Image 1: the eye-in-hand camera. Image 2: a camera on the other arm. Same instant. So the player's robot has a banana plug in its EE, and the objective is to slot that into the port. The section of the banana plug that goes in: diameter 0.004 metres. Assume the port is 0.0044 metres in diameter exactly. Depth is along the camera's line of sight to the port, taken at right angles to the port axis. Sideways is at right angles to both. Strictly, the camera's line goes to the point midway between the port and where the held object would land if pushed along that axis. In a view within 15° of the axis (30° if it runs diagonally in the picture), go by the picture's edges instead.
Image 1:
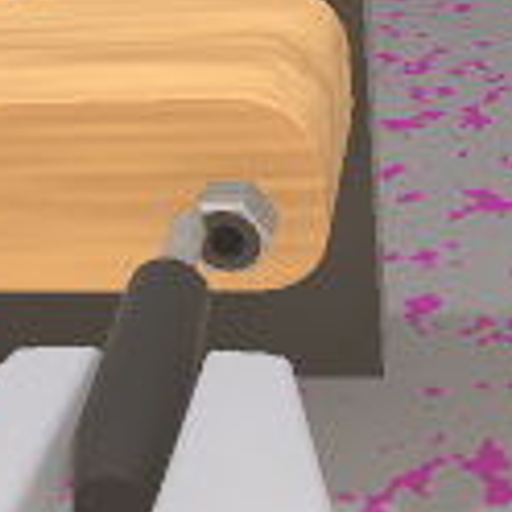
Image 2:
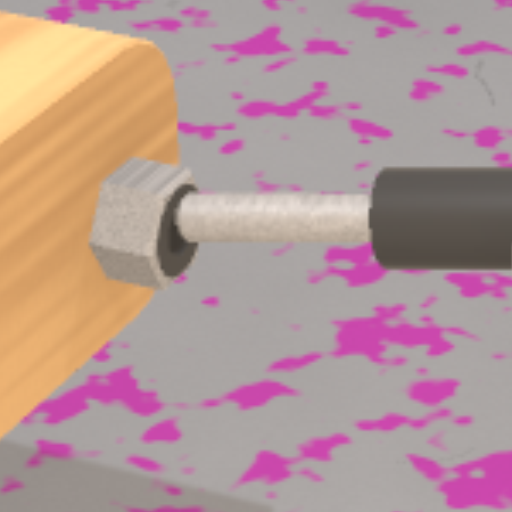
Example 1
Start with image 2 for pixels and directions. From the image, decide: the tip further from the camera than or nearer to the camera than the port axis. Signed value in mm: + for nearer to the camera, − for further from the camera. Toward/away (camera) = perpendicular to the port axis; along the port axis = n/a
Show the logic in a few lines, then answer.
Image 2: tip at (182, 217), port at (180, 230)
Image 1: tip at (188, 226), port at (226, 241)
Let g be the gap along the axis, d the offset away from image 2's camera, and s the offset downward in image 2
s ≈ -1.1 mm
In image 2 it looks 0.0 mm out along the axis: 0.9 g + 0.43 d = 0.0
In image 1 it looks -4.5 mm across the axis (right is positive): 0.99 d - 0.12 s = -4.5
Solving: g = 2.2 mm, d = -4.7 mm
Answer: 4.7

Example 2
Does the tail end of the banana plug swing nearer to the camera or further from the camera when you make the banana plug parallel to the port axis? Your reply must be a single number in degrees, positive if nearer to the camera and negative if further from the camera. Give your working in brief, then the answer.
If it were straight, the banana plug would be seen about 64° from end-on
It's seen about 66° from end-on
Its tail end leans 66 - 64 = 2° further from the camera, so its tip points nearer to the camera
Answer: 2

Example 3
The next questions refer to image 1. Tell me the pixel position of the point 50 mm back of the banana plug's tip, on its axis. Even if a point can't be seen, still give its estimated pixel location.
(115, 489)

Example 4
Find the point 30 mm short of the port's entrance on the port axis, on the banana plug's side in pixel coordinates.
(170, 411)

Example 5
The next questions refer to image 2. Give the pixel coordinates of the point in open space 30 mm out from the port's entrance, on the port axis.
(506, 302)

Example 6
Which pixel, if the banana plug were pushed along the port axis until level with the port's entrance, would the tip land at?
(158, 212)

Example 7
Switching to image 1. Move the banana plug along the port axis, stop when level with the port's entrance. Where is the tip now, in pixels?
(192, 216)

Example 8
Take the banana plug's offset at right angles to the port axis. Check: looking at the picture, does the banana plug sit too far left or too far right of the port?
Too far left

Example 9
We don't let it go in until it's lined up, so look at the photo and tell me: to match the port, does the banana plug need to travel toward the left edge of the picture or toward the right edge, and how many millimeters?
Toward the right edge, 4.6 mm
